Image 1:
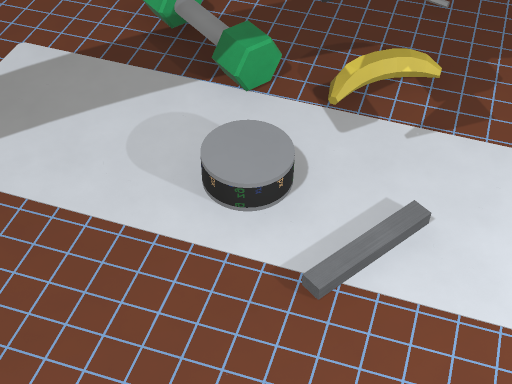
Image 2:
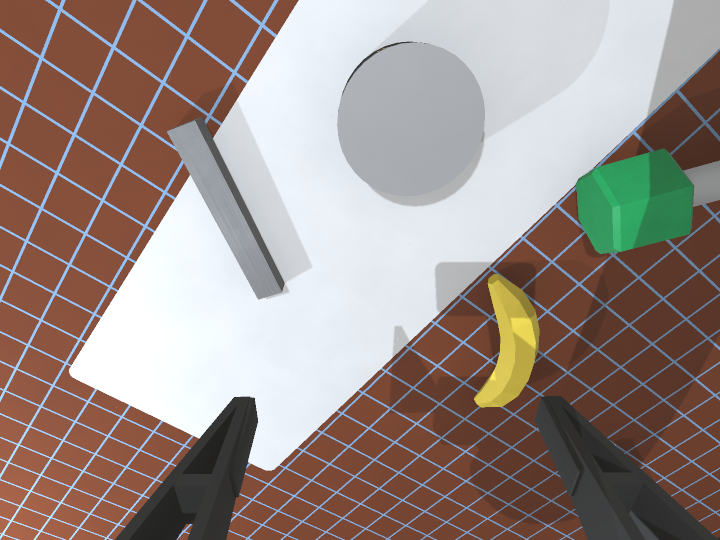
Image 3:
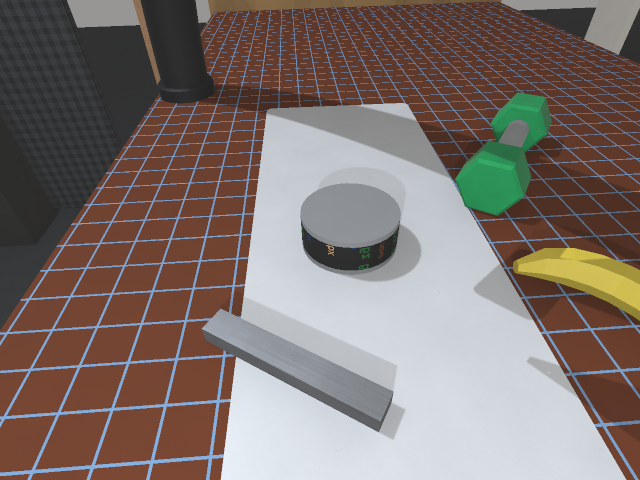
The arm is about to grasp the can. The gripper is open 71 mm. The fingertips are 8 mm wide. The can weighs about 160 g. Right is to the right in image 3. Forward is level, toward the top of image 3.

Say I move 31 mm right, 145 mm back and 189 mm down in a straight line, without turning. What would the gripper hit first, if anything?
Nothing
